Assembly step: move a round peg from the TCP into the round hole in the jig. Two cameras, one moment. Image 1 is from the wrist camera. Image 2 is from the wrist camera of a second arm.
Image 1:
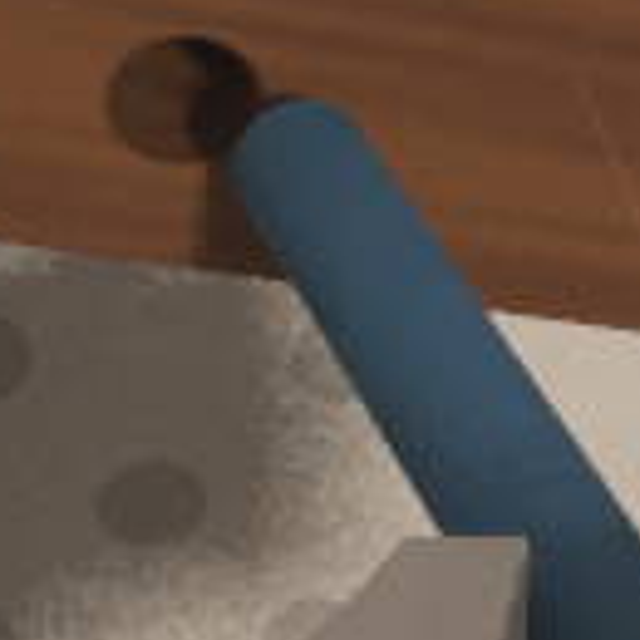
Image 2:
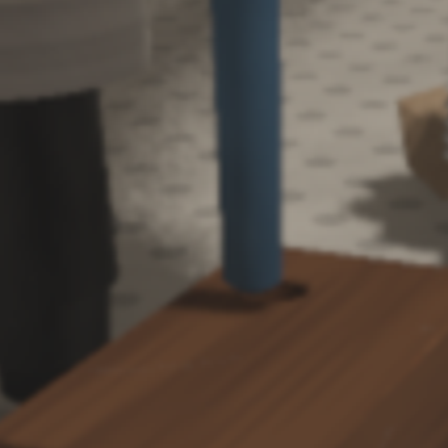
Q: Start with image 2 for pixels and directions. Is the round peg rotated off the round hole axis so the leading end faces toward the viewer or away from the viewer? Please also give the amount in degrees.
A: 13° away
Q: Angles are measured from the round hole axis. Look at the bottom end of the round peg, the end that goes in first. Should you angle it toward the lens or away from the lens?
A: toward
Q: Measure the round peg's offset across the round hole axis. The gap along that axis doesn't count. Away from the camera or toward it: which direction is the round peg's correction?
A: Away from the camera.
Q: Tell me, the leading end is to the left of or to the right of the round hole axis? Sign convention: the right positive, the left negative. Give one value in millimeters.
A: -2.8
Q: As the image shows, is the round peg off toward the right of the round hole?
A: No
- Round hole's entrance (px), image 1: (183, 106)
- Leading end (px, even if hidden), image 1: (292, 150)
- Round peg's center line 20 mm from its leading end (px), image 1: (405, 326)
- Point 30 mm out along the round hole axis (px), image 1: (212, 433)
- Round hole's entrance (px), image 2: (274, 289)
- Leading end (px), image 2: (252, 282)
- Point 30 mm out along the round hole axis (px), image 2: (263, 39)
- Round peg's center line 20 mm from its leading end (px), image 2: (248, 129)
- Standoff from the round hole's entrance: 2.9 mm
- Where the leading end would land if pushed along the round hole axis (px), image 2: (253, 305)
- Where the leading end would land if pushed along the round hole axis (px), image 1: (288, 123)
